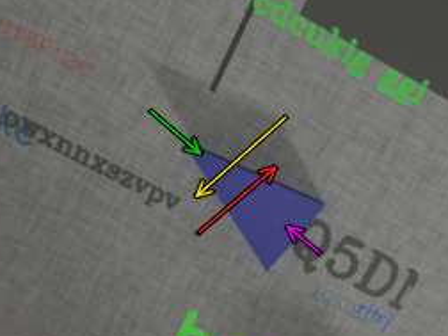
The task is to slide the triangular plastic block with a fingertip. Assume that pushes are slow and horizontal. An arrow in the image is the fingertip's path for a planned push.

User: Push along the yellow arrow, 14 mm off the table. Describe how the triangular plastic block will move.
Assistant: It slides, and turns counterclockwise by about 40° (seen from above).
